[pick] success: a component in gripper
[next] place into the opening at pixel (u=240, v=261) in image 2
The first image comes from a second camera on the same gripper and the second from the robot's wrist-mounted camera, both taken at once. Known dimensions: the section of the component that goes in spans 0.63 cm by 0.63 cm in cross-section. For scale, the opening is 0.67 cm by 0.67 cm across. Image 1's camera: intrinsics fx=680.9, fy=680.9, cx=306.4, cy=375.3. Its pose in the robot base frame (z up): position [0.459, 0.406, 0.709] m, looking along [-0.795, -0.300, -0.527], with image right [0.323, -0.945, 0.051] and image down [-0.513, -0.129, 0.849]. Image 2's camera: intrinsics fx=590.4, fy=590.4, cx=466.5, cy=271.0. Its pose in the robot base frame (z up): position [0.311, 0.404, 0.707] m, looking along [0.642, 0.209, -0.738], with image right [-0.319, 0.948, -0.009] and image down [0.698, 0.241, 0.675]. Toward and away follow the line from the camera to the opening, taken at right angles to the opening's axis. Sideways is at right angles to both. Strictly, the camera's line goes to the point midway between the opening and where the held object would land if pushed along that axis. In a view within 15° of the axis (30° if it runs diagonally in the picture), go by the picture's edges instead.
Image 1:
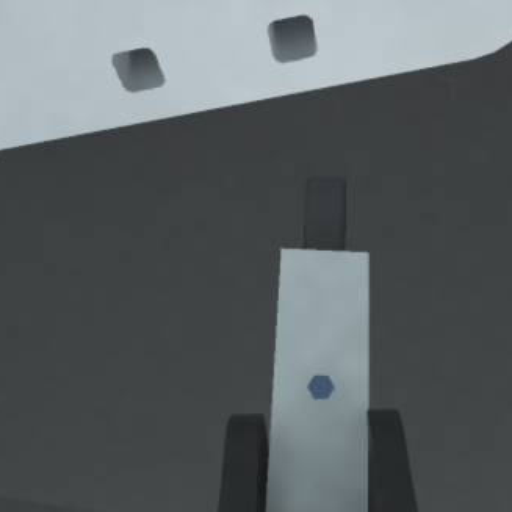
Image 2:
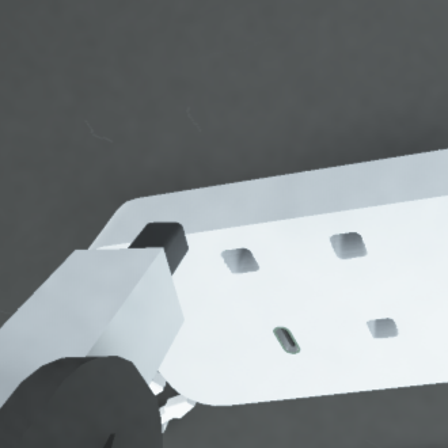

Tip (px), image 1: (325, 188)
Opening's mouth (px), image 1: (292, 39)
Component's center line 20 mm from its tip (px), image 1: (322, 301)
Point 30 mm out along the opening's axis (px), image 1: (302, 183)
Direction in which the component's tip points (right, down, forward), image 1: [0.04, -0.93, 0.37]
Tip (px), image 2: (168, 237)
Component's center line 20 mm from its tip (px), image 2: (120, 303)
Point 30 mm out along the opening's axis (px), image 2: (189, 377)
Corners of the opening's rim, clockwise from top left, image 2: (218, 251), (248, 247), (261, 271), (232, 275)
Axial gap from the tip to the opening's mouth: 13 mm
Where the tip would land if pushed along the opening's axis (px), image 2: (193, 194)
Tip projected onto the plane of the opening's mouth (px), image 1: (320, 134)

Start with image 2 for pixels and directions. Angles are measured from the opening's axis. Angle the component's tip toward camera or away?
toward

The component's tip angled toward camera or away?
away

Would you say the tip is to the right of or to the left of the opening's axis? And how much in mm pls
13 mm left

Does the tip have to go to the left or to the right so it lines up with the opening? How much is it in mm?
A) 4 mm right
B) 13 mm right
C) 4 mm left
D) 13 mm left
B

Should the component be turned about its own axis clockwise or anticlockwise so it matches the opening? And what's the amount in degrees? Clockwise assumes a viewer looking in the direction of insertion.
12° anticlockwise

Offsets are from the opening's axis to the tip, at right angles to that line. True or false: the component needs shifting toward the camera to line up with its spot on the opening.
False

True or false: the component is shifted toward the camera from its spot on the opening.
True

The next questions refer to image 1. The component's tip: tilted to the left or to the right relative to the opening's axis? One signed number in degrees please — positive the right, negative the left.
6

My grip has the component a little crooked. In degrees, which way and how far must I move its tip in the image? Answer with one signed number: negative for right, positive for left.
6°
